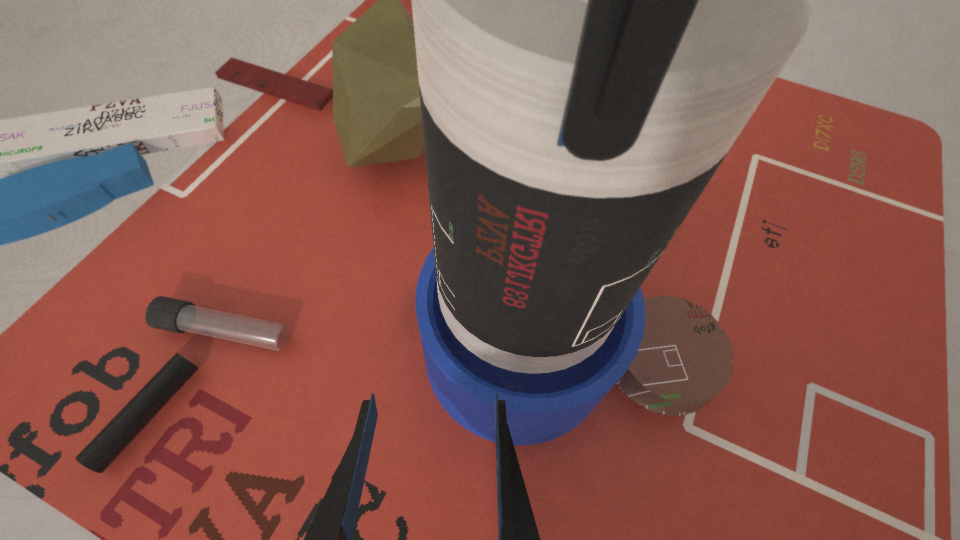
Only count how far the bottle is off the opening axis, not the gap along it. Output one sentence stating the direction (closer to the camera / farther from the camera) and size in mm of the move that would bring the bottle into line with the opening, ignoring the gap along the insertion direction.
Move it 2.4 mm closer to the camera.
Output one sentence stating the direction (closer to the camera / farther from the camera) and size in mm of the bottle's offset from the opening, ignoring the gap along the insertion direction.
The bottle is 2.4 mm farther from the camera.
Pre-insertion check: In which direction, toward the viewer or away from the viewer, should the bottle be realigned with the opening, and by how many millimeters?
Toward the viewer, 2.4 mm
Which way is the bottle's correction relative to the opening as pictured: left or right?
Right
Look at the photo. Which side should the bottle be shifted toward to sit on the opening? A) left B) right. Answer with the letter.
B
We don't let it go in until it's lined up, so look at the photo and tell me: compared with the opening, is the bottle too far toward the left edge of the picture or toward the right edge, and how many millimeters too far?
Toward the left edge, 1.5 mm
